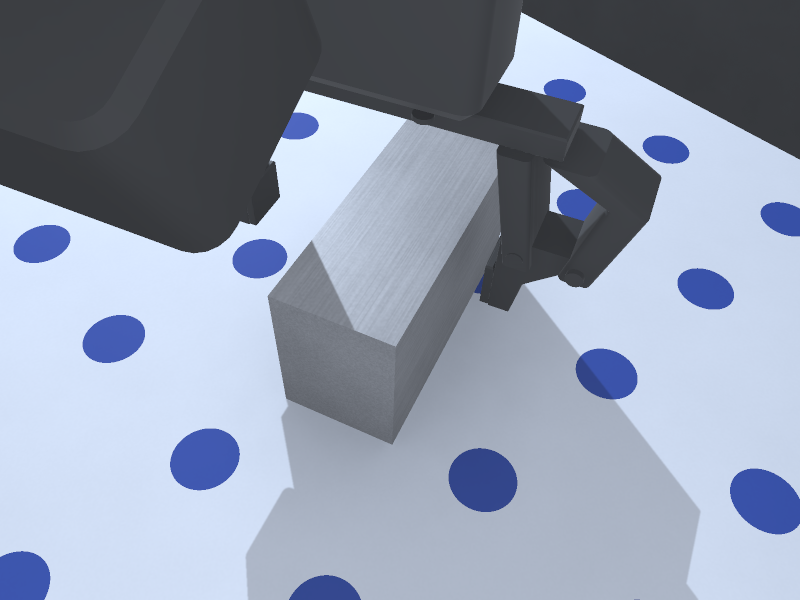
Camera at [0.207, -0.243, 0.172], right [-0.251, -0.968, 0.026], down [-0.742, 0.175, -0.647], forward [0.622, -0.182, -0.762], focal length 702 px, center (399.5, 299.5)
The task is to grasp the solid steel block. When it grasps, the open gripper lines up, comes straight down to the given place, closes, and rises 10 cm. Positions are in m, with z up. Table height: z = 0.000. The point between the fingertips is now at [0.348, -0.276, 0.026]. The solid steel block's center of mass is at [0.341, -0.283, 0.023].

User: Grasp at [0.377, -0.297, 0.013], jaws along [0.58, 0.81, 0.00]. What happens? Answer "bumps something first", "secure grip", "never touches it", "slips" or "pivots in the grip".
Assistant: pivots in the grip
